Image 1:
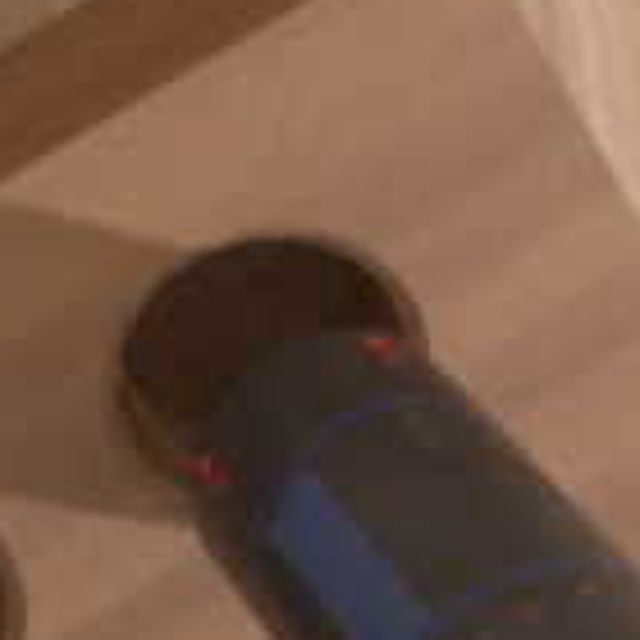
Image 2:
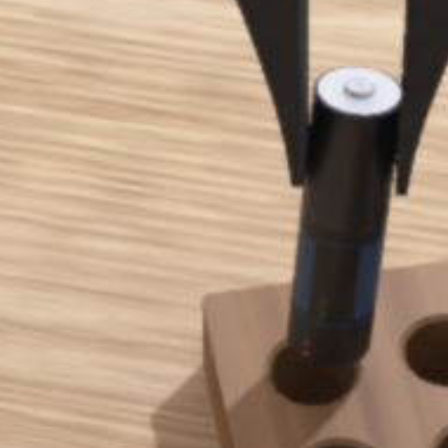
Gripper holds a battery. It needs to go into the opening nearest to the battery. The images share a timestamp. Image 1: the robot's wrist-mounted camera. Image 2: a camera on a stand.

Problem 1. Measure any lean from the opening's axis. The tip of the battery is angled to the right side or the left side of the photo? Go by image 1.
It is angled to the left side.
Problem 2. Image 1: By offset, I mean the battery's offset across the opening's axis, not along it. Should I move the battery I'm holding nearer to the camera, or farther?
I should move it nearer.
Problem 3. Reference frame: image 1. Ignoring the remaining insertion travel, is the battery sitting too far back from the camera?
Yes.
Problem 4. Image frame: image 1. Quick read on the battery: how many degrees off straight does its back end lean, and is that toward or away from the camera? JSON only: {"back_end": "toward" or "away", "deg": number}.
{"back_end": "away", "deg": 4}
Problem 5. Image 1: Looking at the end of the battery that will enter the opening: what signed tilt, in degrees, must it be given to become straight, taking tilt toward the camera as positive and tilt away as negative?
-4°
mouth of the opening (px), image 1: [268, 381]
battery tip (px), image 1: [328, 463]
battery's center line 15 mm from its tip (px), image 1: [418, 570]
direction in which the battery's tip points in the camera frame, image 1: [-0.44, -0.28, 0.85]
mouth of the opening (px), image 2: [313, 369]
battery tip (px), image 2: [328, 340]
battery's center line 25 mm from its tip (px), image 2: [339, 249]
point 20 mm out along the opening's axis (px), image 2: [315, 309]
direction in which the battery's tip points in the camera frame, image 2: [-0.05, 0.74, 0.67]
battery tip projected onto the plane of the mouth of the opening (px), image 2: [327, 363]
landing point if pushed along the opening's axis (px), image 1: [308, 412]
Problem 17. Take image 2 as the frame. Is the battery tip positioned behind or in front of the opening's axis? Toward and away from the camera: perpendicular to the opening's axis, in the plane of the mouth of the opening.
behind
